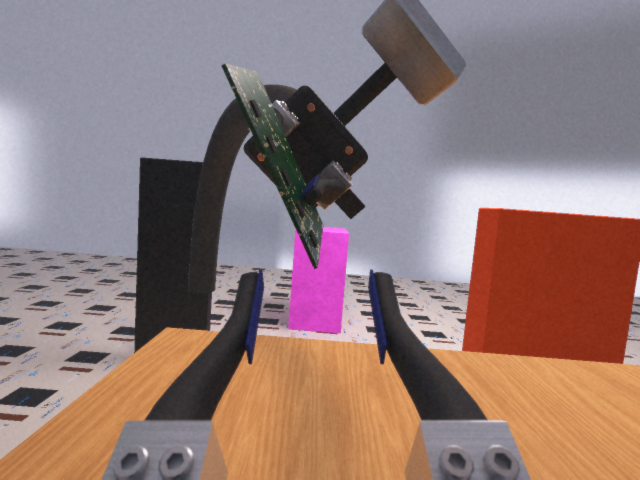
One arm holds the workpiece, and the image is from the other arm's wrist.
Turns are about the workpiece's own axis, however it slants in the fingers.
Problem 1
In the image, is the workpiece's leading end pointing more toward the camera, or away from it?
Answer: Toward

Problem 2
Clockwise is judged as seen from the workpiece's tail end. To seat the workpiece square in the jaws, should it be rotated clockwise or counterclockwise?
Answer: Clockwise

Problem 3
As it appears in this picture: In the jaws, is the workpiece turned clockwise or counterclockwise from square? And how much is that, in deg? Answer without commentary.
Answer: Clockwise, 21°

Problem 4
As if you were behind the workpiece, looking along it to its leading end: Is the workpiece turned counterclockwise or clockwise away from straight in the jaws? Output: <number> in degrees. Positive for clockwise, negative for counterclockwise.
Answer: -21
